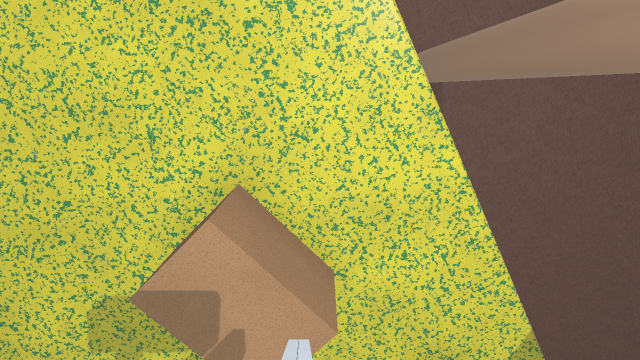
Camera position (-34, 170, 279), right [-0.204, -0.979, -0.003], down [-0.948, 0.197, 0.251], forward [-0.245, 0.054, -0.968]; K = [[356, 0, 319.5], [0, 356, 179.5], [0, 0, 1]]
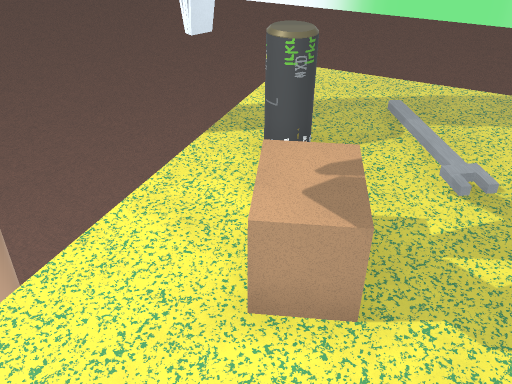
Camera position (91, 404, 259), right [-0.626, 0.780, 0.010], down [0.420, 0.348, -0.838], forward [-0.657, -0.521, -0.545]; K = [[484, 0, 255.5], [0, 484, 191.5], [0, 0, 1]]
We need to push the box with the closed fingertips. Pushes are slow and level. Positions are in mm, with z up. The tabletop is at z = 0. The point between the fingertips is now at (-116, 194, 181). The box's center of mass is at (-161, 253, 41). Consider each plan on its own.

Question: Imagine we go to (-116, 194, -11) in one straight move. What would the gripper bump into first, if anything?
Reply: The table

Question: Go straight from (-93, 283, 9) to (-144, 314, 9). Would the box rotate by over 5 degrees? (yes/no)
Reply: yes

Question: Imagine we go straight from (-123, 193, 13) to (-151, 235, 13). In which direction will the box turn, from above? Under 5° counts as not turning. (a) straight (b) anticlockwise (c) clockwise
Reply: a

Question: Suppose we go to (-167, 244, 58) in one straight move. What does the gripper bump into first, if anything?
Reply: The box

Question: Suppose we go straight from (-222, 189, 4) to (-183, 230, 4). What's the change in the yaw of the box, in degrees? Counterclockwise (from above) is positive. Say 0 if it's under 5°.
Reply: 0

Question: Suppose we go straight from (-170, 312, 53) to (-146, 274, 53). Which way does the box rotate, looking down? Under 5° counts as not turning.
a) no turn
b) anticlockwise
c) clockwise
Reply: c

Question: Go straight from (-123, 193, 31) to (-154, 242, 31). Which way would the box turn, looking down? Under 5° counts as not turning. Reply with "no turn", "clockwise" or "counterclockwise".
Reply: no turn

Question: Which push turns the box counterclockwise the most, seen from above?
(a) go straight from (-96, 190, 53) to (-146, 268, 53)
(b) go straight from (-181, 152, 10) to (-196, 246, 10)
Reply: (a)

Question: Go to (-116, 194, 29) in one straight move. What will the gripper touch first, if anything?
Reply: Nothing

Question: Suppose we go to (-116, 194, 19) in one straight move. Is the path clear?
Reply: Yes

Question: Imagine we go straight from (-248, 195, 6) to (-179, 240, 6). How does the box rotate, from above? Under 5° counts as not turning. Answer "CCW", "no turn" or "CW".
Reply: no turn

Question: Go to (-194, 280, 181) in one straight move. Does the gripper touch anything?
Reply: No.
